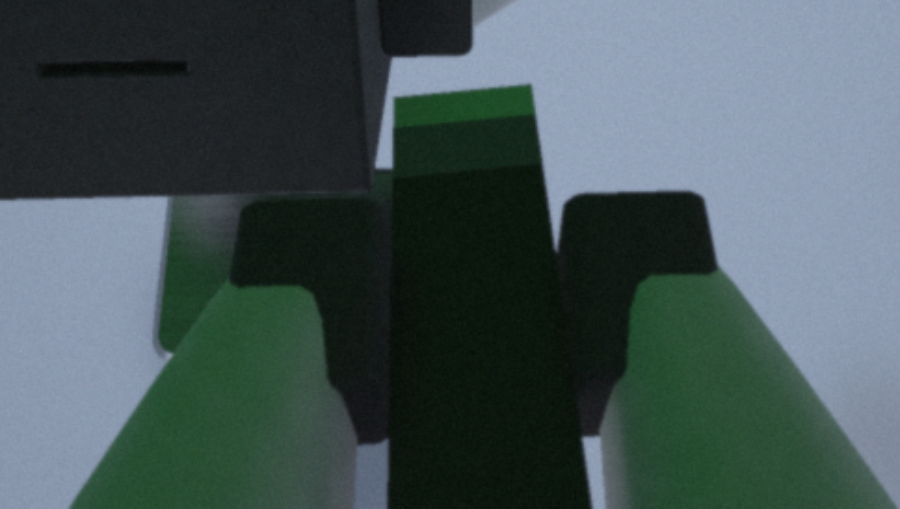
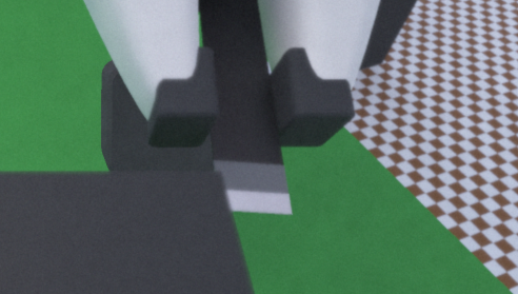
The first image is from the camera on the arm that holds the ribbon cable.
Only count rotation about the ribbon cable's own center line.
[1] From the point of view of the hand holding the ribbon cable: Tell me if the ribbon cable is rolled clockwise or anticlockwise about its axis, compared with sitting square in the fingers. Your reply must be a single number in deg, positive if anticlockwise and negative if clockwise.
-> 4
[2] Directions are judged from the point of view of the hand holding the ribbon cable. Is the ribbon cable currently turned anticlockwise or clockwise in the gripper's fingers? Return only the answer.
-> anticlockwise
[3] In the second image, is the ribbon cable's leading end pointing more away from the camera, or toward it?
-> toward
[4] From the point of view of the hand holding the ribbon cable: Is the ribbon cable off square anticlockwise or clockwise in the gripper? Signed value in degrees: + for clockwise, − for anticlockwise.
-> -4
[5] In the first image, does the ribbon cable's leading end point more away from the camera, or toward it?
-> away
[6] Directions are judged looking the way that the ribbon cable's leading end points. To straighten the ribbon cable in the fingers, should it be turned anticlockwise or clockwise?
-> clockwise
